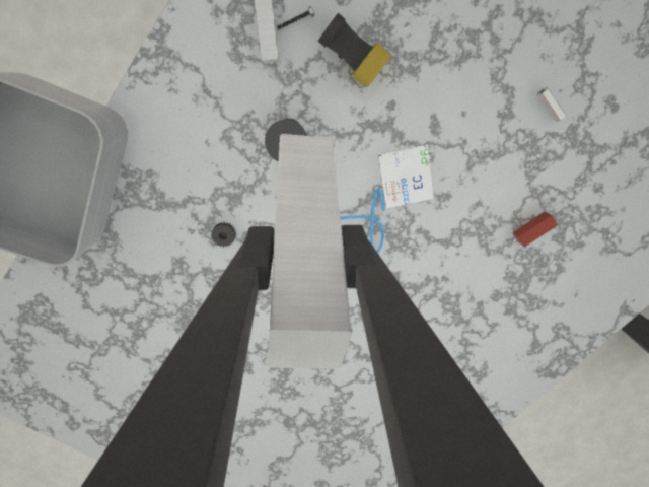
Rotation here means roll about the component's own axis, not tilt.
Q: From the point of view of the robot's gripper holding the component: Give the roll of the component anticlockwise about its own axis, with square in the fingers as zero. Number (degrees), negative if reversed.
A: -6
